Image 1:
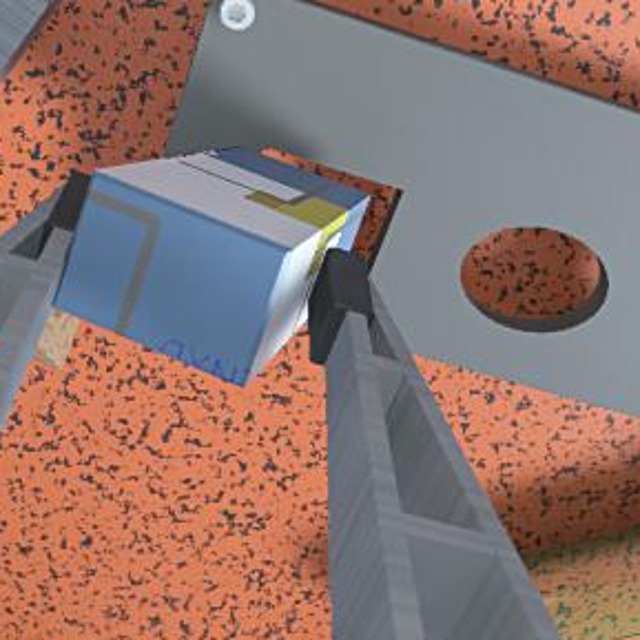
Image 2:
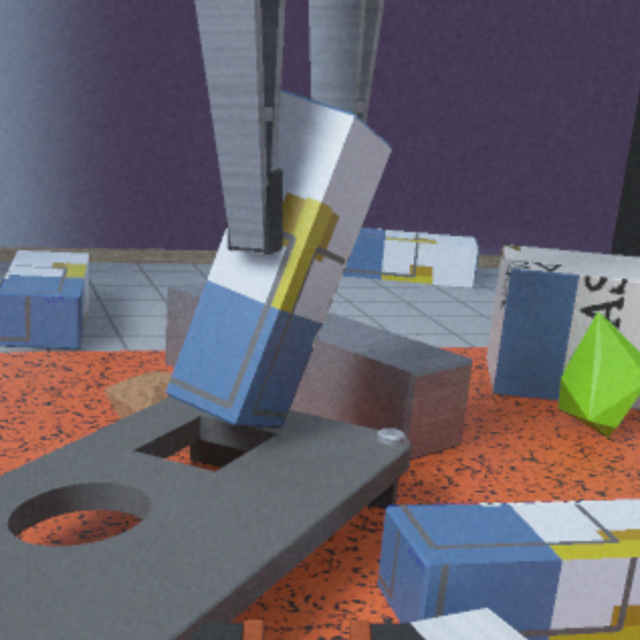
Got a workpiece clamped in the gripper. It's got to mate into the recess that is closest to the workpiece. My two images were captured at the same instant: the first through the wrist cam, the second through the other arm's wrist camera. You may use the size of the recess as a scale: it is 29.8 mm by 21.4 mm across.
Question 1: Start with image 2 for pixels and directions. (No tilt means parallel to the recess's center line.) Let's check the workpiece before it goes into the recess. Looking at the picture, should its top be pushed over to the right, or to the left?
Left
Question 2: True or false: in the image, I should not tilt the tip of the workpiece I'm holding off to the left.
True
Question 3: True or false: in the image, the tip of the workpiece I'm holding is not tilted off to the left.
False
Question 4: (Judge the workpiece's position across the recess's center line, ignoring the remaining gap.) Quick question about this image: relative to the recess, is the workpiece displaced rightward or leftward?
It's displaced rightward.
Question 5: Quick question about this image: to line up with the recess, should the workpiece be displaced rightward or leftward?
It should be displaced leftward.
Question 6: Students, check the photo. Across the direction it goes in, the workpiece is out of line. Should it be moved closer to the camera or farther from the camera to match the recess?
Closer
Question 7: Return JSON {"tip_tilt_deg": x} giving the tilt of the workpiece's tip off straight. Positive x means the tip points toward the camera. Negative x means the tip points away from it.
{"tip_tilt_deg": 11}
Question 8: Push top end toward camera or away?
toward
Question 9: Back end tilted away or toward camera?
away
